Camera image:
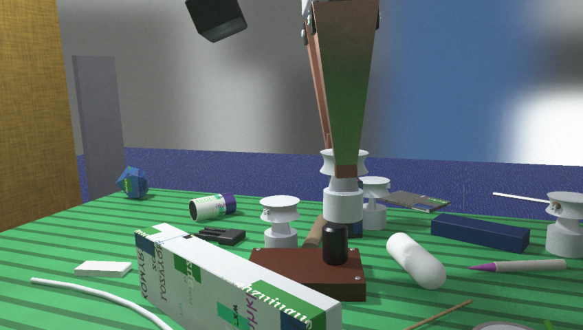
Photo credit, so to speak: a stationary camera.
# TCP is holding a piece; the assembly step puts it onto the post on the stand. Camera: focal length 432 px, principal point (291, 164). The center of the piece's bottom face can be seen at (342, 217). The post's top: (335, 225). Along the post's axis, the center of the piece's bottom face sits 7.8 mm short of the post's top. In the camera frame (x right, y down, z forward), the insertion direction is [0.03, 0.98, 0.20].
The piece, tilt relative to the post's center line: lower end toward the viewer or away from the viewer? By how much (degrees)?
0.3° toward
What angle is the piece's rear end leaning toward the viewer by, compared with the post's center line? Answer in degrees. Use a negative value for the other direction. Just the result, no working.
-0.3
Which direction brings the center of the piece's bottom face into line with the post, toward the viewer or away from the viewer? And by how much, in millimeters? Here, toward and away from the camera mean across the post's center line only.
Can't tell exactly from this view: somewhere between 5 mm toward and 5 mm away. A closer look or another angle would help.
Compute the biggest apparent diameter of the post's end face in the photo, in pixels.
21
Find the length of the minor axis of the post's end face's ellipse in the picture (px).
7
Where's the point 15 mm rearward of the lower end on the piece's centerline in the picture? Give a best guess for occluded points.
(343, 198)
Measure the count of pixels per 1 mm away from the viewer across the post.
0.4
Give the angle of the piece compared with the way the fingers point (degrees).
3.2
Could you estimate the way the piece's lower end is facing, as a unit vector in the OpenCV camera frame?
[0.00, 0.98, 0.20]
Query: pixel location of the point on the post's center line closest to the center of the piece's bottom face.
(334, 215)
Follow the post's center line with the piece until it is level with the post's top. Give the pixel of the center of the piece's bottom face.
(342, 226)
